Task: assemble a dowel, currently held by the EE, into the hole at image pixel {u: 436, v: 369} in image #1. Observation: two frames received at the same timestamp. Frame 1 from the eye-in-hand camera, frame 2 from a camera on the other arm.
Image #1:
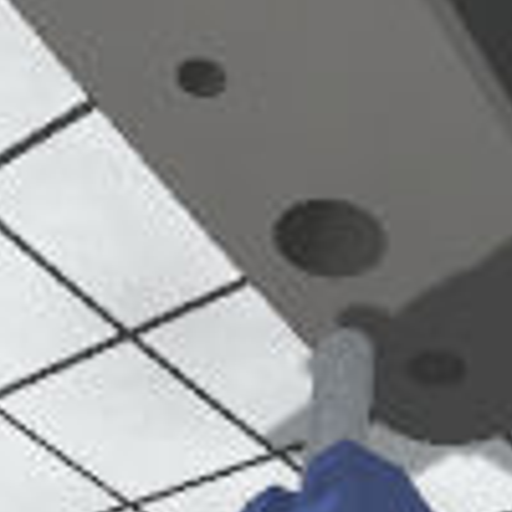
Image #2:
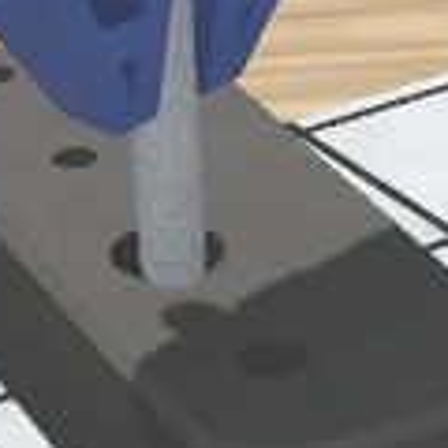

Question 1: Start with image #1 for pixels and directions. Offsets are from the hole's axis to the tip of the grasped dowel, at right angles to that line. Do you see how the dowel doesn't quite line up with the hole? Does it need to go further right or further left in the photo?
It needs to go further right.

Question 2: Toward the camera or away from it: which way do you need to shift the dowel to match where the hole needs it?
Away
